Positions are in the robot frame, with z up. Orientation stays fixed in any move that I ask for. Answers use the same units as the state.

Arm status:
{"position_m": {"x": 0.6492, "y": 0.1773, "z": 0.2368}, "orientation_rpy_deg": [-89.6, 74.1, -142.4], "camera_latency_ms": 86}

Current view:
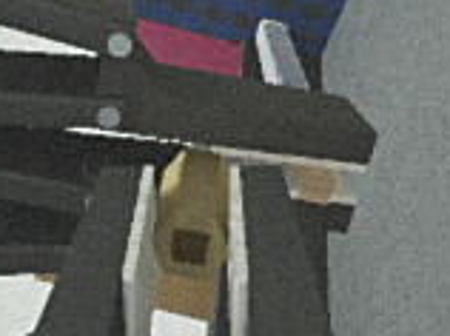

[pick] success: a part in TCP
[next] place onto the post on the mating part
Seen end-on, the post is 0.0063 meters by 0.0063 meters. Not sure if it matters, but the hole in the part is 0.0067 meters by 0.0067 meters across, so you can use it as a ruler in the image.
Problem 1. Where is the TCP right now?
{"x": 0.6492, "y": 0.1773, "z": 0.2368}
